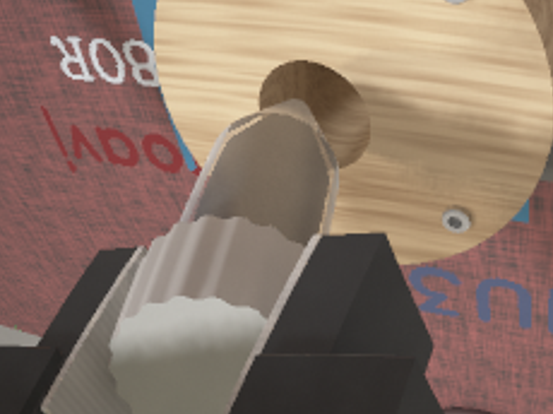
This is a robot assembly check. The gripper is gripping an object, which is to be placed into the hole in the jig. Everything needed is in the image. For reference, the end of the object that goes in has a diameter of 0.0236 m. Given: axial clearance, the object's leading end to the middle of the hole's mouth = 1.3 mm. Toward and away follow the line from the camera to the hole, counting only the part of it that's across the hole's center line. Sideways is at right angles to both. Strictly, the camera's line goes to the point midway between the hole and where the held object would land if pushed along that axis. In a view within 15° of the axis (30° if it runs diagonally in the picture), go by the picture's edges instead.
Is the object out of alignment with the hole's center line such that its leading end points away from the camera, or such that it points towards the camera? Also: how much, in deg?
away, 14°

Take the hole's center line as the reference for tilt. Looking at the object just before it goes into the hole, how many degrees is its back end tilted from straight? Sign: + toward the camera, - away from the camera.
+14°

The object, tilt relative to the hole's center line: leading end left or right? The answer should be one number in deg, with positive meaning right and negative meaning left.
-10

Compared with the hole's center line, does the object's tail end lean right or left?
right
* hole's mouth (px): [313, 117]
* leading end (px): [295, 112]
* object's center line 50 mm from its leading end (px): [238, 292]
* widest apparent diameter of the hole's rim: 123 px
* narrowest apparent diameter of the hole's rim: 95 px
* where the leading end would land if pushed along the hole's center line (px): [298, 109]
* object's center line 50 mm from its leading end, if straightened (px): [161, 307]
